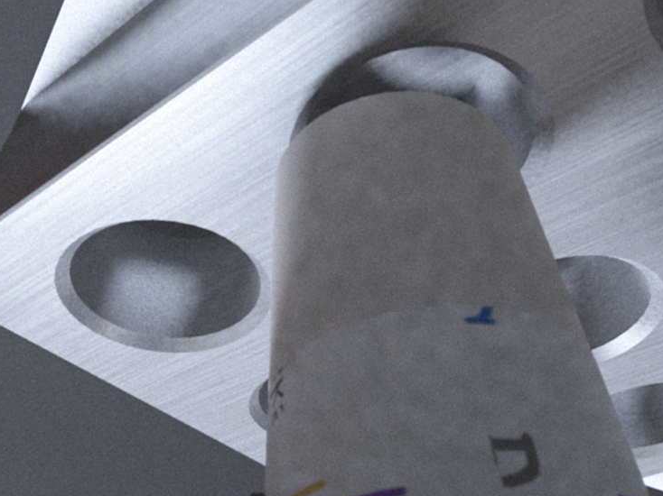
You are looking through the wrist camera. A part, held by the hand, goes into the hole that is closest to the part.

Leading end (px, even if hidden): (391, 183)
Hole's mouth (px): (419, 156)
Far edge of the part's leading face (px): (407, 251)
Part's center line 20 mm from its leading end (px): (416, 329)
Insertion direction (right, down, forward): [-0.01, -0.68, 0.74]
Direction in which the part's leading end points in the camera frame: [-0.01, -0.68, 0.74]
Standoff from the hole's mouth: 6.2 mm
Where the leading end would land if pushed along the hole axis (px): (385, 149)
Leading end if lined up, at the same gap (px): (427, 190)
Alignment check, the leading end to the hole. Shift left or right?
Right
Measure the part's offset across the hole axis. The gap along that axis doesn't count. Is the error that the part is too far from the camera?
No
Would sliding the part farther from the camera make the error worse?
No
